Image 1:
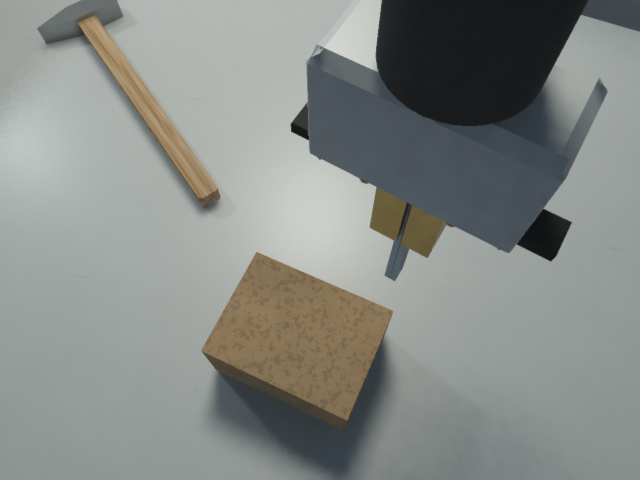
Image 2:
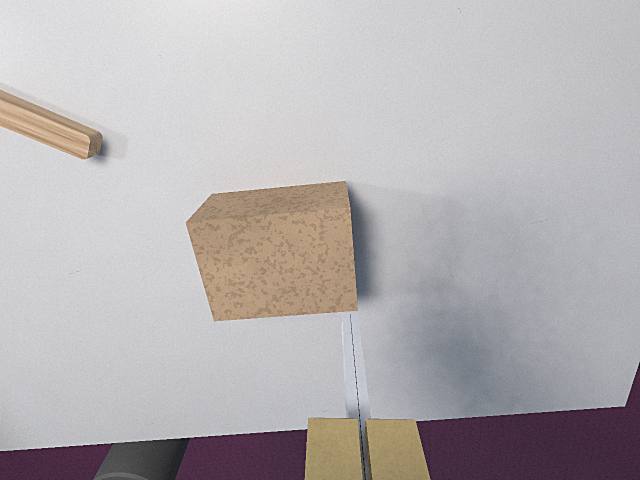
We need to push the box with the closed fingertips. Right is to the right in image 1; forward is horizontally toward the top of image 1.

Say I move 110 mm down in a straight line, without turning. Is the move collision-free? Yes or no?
No
